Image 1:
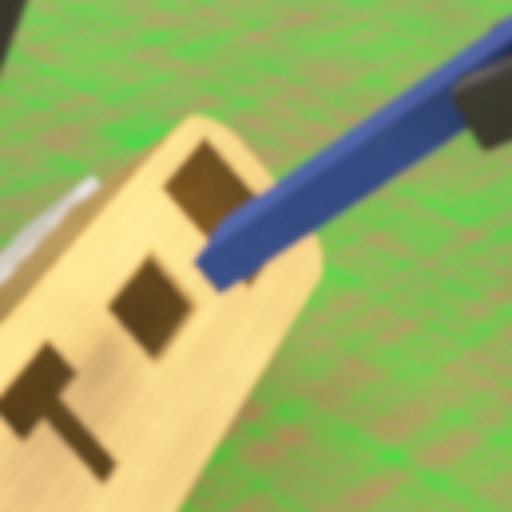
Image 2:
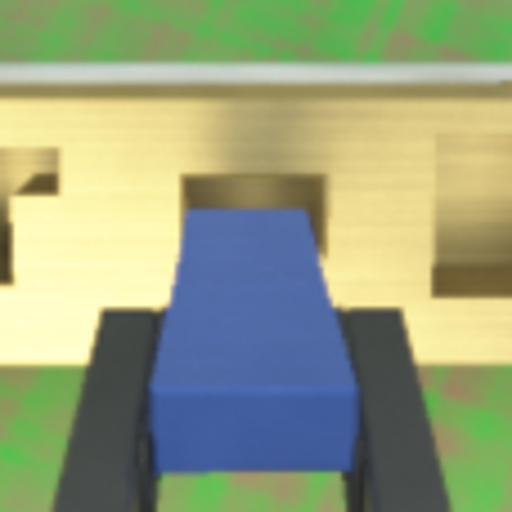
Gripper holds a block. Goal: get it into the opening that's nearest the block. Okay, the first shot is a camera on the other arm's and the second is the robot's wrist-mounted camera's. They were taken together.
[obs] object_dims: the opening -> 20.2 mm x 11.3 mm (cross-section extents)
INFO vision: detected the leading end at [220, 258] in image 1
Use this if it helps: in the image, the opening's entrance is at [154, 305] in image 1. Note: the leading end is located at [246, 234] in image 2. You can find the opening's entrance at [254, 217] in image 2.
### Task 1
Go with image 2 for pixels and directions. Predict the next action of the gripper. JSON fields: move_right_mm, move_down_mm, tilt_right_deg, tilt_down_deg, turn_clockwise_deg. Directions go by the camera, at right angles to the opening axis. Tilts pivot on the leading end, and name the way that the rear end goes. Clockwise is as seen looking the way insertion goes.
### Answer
{"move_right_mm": 1.2, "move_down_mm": 0.6, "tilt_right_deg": 0, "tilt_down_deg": 0, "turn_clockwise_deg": 0}
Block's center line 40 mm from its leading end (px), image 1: [412, 124]
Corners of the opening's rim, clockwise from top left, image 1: [153, 254], [196, 303], [155, 359], [110, 308]
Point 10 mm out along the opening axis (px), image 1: [196, 277]
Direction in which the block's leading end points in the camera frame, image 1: [-0.61, 0.50, 0.61]
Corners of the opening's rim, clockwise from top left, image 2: [184, 179], [323, 178], [322, 254], [185, 254]
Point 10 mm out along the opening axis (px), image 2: [254, 229]
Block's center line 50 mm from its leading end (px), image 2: [249, 329]
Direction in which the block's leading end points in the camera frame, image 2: [-0.01, -0.24, 0.97]
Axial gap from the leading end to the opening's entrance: 16.6 mm
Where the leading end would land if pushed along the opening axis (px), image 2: [246, 213]
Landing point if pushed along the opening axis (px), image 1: [149, 306]
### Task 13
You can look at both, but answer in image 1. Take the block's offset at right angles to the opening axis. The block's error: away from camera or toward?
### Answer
Toward the camera.
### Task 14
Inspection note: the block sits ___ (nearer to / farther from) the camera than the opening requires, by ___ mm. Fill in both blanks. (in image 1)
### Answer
Nearer to, 1.3 mm
